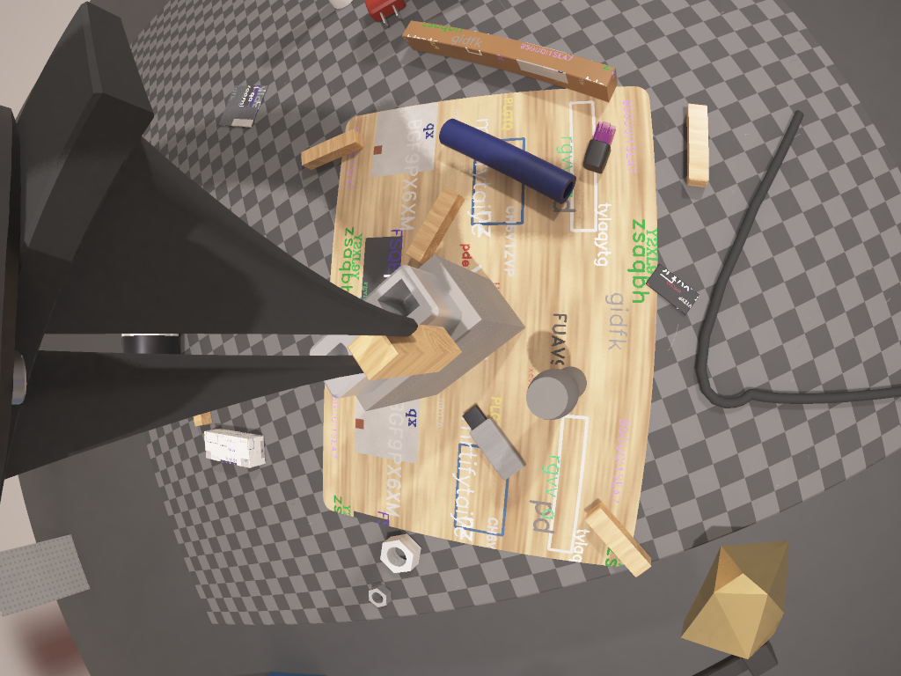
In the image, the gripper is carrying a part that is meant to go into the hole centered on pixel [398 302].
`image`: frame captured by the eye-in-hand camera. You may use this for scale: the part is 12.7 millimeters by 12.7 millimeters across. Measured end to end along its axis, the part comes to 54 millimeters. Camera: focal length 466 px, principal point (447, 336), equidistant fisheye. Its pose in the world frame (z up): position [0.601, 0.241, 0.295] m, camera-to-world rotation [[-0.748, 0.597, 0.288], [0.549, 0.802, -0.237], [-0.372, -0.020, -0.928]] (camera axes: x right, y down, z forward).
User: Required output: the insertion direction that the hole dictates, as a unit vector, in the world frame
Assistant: [0.00, 0.00, -1.00]

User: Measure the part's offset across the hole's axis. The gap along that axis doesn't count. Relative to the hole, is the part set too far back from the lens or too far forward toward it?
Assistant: Too far forward toward the lens, 21.7 mm.

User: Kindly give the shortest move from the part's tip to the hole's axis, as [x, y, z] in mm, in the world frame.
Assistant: [4.4, -27.5, 0.0]

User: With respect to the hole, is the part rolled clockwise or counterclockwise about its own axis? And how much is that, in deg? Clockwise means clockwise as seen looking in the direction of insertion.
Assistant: counterclockwise, 3°

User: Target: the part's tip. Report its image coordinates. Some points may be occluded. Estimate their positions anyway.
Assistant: (441, 349)

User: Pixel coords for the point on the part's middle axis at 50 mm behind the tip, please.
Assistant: (378, 350)

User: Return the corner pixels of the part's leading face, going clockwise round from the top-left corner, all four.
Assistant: (423, 347), (443, 329), (460, 351), (439, 369)

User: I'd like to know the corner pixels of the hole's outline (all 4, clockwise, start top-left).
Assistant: (377, 299), (401, 278), (419, 305), (394, 326)

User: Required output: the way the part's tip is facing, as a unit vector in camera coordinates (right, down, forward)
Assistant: [0.37, 0.02, 0.93]

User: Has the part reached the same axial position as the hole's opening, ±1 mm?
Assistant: yes

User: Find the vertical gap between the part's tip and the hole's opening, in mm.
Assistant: 0.1 mm

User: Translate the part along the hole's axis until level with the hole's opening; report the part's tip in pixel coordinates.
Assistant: (441, 349)

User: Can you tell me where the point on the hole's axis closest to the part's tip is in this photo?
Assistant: (397, 302)

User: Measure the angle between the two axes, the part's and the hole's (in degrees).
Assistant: 0°
